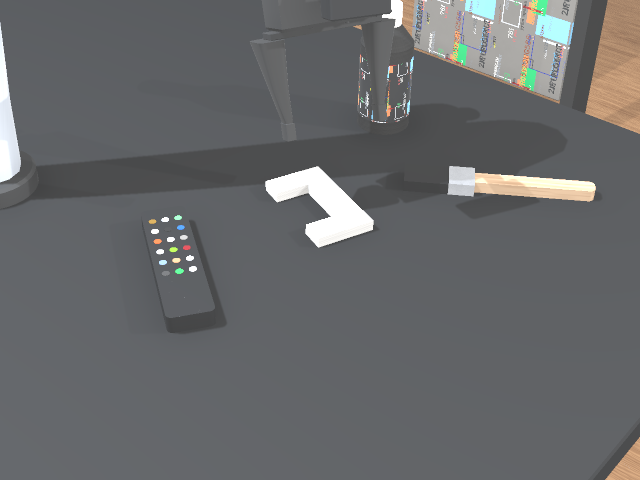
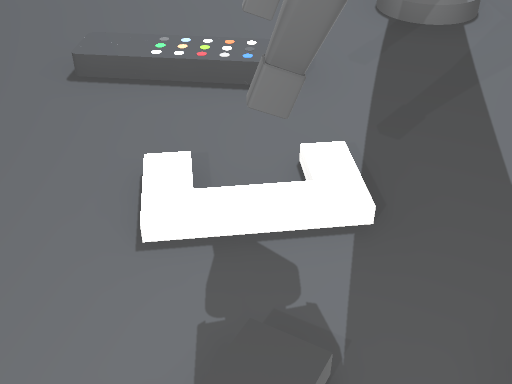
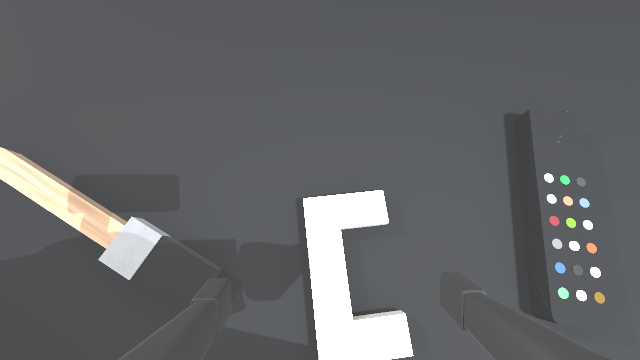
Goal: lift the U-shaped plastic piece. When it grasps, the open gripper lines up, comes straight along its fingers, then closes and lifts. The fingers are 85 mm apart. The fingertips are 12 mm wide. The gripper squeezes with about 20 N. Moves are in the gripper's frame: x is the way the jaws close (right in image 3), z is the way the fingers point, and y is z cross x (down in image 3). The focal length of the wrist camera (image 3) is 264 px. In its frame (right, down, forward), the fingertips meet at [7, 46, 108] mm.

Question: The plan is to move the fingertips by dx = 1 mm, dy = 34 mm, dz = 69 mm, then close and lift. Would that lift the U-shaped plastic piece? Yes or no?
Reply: Yes

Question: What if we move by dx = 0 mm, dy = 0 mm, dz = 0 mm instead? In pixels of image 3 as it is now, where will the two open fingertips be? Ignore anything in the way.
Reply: [232, 295] and [439, 289]

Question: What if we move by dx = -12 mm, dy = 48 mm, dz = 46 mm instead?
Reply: [236, 333] and [380, 328]

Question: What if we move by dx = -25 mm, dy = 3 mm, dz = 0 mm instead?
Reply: [168, 304] and [379, 298]

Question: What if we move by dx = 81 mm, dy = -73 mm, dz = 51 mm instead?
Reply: [393, 126] and [534, 125]

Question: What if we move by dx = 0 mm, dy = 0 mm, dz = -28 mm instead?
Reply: [203, 344] and [484, 333]

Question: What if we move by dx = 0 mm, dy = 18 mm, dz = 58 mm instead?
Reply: [260, 275] and [394, 271]

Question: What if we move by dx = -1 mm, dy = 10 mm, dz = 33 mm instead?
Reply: [248, 281] and [406, 277]

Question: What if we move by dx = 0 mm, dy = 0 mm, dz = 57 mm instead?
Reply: [259, 248] and [395, 245]
